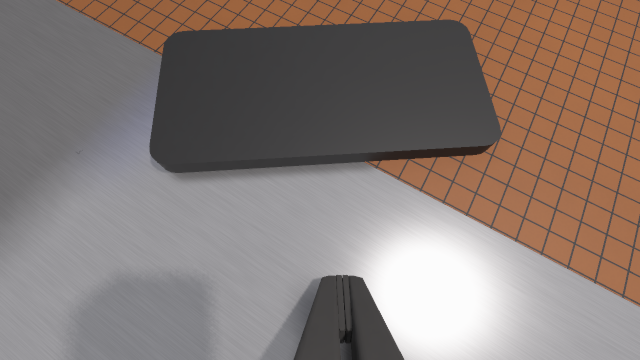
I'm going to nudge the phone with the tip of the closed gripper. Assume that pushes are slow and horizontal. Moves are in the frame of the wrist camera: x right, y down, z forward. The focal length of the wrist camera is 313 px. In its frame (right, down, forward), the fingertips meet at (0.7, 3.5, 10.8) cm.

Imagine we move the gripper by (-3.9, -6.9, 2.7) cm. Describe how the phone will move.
It slides, and turns clockwise by about 25° (seen from above).

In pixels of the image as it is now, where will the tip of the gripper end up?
(247, 101)

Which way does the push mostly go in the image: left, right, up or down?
up

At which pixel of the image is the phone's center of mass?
(323, 90)
